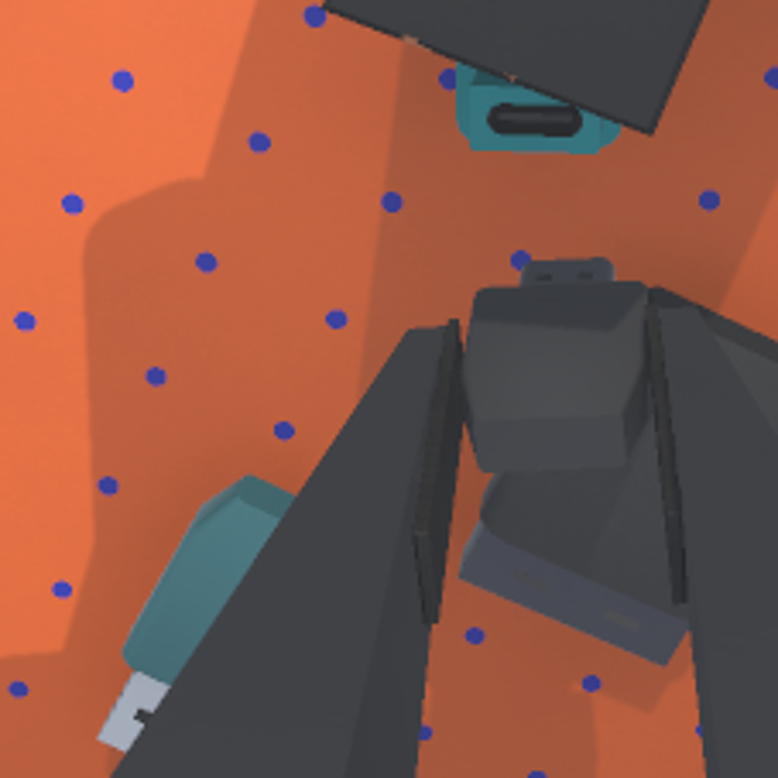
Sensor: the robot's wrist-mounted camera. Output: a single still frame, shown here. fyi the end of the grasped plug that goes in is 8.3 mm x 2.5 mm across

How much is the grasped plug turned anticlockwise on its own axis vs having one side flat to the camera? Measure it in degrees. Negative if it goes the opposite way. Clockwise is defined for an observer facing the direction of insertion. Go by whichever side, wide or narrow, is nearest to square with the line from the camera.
10
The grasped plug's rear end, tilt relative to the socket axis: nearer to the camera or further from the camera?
Further
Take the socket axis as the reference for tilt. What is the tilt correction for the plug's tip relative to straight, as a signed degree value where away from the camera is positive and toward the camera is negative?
+9°
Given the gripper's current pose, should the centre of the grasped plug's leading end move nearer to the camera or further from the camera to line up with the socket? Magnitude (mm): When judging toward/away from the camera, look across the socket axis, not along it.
Nearer, 9.8 mm
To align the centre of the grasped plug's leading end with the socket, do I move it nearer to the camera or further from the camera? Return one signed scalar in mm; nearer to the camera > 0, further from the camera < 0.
9.8
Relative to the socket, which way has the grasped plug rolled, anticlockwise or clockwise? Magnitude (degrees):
Anticlockwise, 5°
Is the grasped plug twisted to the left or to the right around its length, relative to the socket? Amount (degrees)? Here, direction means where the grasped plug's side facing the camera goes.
Left, 5°
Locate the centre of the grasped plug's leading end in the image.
(568, 269)
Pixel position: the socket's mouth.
(534, 120)
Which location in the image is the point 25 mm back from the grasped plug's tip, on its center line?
(550, 442)
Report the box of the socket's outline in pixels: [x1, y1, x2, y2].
[487, 103, 582, 136]
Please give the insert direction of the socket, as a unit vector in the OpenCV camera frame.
[-0.01, -0.33, 0.94]
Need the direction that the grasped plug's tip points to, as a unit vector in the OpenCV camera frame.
[0.00, -0.47, 0.88]
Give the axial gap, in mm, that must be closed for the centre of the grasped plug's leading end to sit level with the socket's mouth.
11.0 mm
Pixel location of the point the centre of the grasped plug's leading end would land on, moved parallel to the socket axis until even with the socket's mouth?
(572, 225)
